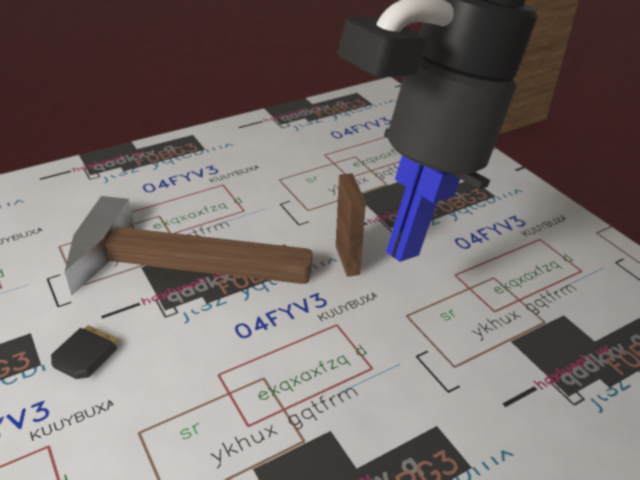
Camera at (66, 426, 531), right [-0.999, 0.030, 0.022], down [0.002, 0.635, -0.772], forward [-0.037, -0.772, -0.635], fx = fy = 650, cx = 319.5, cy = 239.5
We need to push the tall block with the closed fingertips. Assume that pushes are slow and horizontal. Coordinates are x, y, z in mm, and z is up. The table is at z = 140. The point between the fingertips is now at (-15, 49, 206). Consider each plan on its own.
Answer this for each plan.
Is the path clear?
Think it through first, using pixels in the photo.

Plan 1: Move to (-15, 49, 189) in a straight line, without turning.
Path of the gripper's tip: (402, 254) to (400, 270)
Height above the table: 66 mm to 49 mm
Nothing is in the way.
Answer: Yes.

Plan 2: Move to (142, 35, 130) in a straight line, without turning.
Path of the gripper's tip: (402, 254) to (206, 311)
Height above the table: 66 mm to -10 mm
After 146 mm, a finger hits the table at (249, 300).
Answer: No.

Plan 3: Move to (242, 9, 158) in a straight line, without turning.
Path of the gripper's tip: (402, 254) to (89, 267)
Height above the table: 66 mm to 18 mm
After 259 mm, a finger hits the hammer at (78, 264).
Answer: No.

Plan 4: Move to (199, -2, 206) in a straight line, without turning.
Path of the gripper's tip: (402, 254) to (132, 214)
Height above the table: 66 mm to 66 mm
Nothing is in the way.
Answer: Yes.

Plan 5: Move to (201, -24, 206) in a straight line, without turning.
Path of the gripper's tip: (402, 254) to (135, 198)
Height above the table: 66 mm to 66 mm
Nothing is in the way.
Answer: Yes.
